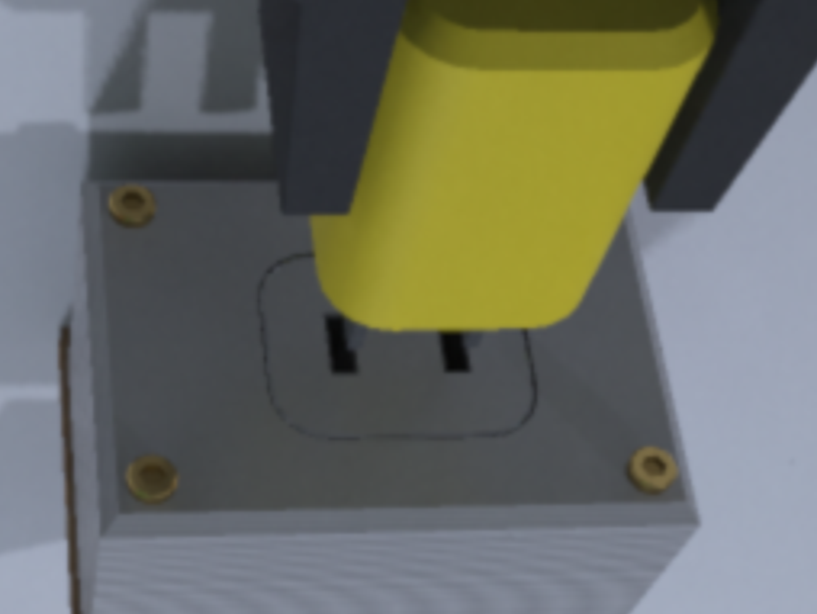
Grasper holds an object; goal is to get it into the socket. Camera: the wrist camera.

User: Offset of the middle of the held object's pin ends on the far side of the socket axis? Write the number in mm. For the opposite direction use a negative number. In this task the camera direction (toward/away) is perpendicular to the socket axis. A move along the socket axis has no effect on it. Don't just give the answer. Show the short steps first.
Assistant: Leading end at (408, 324), socket at (397, 343)
Gap along the axis ≈ 5.4 mm
Pushed straight in, it lands at (398, 351)
Its miss has a component of 7.4 px to the near side
Scale that way ≈ 7.5 px/mm
Offset = 7.4 / 7.5 = 1.0 mm
Answer: -1.0
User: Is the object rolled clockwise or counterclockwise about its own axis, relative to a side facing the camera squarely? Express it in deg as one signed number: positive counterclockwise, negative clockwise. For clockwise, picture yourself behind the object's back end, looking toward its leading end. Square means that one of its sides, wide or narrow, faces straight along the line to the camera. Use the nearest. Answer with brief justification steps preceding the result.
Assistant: Across its leading end, its midline runs from (344, 325) to (473, 323)
Square to the camera, that would run from (346, 303) to (471, 346)
So it's rolled about 24° counterclockwise
Answer: +24
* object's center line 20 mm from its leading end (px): (448, 213)
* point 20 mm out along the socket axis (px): (437, 235)
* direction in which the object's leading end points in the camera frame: [-0.10, 0.42, 0.90]
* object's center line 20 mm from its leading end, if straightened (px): (451, 211)
